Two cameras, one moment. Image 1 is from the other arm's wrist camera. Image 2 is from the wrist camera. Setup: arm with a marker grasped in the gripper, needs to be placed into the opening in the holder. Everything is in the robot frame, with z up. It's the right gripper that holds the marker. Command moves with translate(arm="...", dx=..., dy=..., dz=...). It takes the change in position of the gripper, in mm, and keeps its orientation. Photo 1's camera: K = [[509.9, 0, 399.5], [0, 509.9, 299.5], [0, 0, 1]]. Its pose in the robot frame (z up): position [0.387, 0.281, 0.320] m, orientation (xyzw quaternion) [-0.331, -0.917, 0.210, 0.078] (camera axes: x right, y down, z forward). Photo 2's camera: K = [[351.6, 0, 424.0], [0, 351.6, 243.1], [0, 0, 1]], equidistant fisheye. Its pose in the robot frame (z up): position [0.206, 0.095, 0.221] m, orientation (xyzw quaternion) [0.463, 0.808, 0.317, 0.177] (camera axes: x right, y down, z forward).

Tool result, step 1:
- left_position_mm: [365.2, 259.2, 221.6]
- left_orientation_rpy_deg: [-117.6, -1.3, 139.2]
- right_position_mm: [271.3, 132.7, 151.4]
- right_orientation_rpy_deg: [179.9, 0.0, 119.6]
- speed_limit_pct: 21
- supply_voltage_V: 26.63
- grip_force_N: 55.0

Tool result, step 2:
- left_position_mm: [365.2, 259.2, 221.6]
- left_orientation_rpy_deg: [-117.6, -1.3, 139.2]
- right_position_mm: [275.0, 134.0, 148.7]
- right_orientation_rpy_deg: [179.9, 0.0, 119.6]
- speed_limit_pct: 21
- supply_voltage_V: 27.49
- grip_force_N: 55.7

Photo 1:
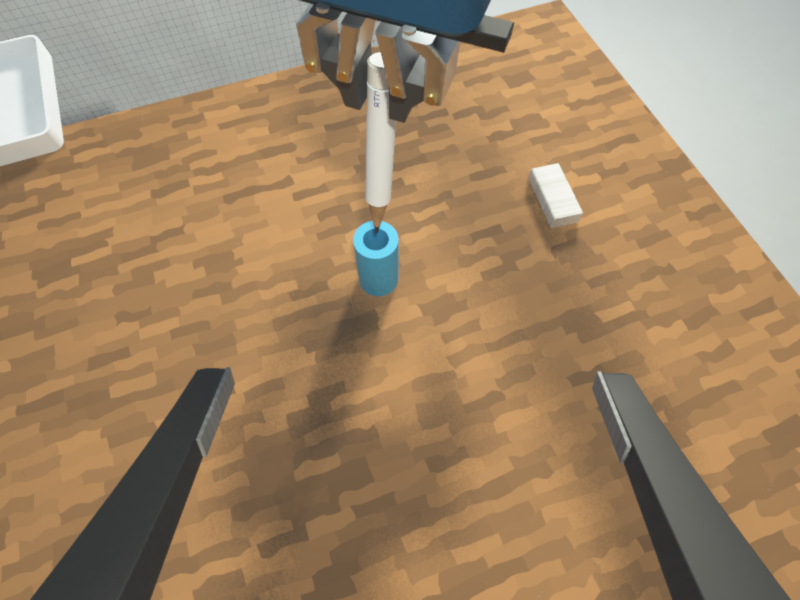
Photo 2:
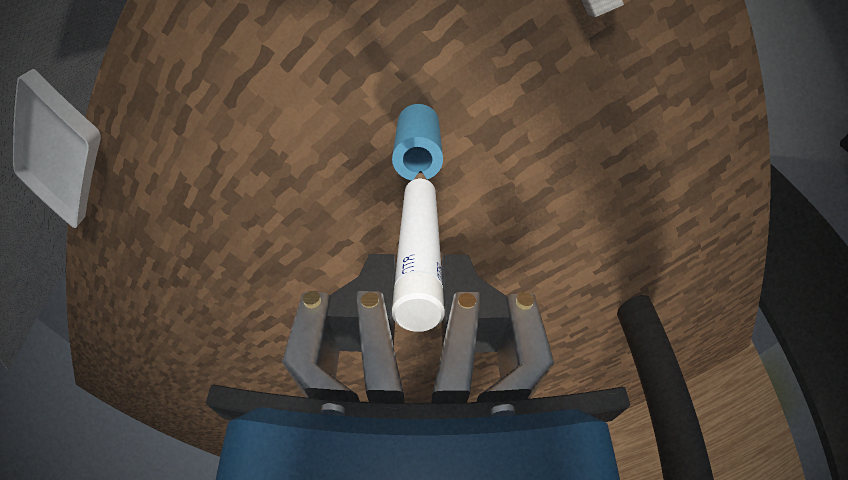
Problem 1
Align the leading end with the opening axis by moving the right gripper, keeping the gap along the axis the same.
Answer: translate(arm="right", dx=-0.5, dy=-2.2, dz=0.0)
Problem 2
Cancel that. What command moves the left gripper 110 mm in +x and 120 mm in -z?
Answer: translate(arm="left", dx=110.0, dy=0.0, dz=-120.0)
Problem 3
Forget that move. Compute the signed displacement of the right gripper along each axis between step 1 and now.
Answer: [3.7, 1.3, -2.7]
